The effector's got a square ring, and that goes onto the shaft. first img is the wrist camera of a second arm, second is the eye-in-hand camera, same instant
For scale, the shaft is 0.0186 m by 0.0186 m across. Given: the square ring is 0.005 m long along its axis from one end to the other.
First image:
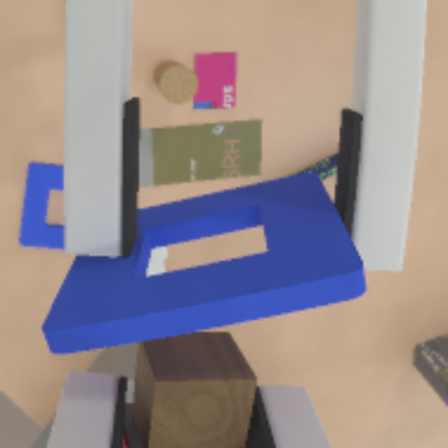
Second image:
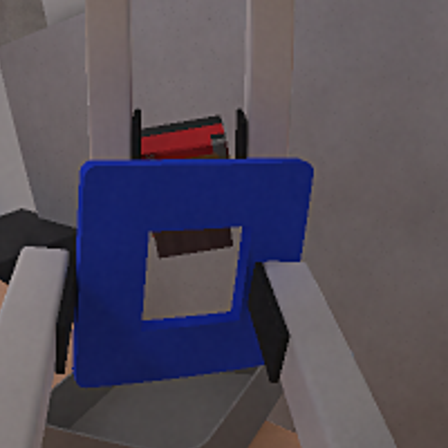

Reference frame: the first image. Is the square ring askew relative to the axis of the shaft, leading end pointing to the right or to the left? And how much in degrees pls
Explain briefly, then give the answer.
Leading end at (206, 261)
10 mm back along its center line: (194, 211)
If it were straight, that would be at (212, 208)
The difference has a component of 18.4 px to the left
At about 5.56 px/mm, that's 18.4 / 5.56 = 3.3 mm
Its back end leans asin(3.3 / 10) = 19° that way, so its leading end points to the right
Answer: Right, 19°
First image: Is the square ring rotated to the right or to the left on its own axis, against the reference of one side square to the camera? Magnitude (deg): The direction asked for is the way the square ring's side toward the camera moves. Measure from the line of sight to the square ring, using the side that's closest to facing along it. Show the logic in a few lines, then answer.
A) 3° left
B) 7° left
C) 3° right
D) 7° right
Across its leading end, its midline runs from (78, 286) to (340, 232)
Square to the camera, that would run from (75, 293) to (336, 227)
So it's rolled about 7° to the left
Answer: B
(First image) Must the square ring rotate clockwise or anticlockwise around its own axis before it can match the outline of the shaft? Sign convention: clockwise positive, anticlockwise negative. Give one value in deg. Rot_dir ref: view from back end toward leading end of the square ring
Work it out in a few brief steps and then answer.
Across its leading end, its midline runs from (78, 286) to (340, 232)
Matched to the shaft, that would run from (75, 302) to (329, 220)
So it's rolled about 15° clockwise
Answer: -15
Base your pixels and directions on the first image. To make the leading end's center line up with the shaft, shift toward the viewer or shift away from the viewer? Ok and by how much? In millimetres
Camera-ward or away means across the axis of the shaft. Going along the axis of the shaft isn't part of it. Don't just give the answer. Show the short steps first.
The first image: leading end at (206, 261), shaft at (195, 354)
The second image: leading end at (189, 270), shaft at (189, 218)
Let g be the gap along the axis, d the offset away from the first image's camera, and s the offset to the right in the first image
s ≈ -0.2 mm
In the first image it looks 17.3 mm out along the axis: 0.88 g + 0.47 d = 17.3
In the second image it looks 11.3 mm out along the axis: 0.41 g + 0.9 d - 0.16 s = 11.3
Solving: g = 17.1 mm, d = 4.7 mm
Answer: Toward, 4.7 mm
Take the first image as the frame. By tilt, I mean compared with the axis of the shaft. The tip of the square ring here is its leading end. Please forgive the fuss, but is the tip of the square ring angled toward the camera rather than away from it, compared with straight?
No
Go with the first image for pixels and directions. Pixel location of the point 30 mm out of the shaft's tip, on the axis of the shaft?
(215, 199)
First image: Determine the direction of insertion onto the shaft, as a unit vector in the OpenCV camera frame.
[-0.09, 0.96, 0.28]
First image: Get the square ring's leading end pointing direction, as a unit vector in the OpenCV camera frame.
[0.26, 0.91, 0.31]
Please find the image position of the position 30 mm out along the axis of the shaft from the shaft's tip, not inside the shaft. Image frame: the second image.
(193, 281)
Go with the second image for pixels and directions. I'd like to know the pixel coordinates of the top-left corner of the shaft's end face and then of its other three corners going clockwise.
(144, 189), (222, 176), (233, 246), (158, 258)
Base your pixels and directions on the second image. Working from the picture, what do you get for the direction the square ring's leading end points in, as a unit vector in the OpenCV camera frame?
[-0.28, -0.18, 0.94]
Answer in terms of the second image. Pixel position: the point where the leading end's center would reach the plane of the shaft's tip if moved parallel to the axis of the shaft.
(188, 237)
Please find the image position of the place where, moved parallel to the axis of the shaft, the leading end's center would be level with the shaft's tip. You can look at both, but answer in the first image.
(196, 342)
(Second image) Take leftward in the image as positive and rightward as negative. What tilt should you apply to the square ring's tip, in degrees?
-20°
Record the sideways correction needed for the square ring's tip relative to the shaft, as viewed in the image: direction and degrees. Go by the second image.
Right, 20°
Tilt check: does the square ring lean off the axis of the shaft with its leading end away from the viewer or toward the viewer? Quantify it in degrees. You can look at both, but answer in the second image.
Away, 2°
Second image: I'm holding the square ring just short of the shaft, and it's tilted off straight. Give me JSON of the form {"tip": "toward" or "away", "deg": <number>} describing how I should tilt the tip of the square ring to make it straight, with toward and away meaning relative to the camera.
{"tip": "toward", "deg": 2}
